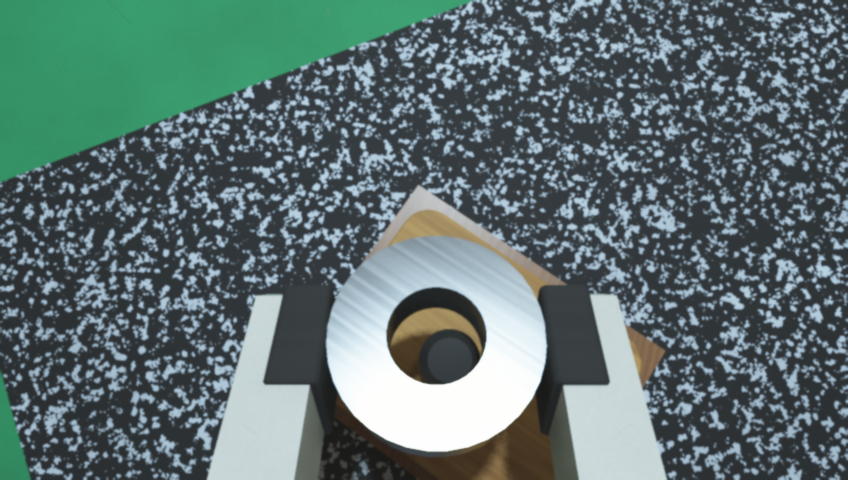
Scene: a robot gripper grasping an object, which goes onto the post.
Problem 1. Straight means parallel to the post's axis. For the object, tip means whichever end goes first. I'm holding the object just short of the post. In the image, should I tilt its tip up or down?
Up
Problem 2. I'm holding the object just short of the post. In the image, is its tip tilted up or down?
Down
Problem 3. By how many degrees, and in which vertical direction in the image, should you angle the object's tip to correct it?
15° up
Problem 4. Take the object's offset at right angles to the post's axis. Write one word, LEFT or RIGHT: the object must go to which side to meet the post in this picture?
RIGHT
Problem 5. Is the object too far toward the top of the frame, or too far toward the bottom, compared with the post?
Too far toward the top
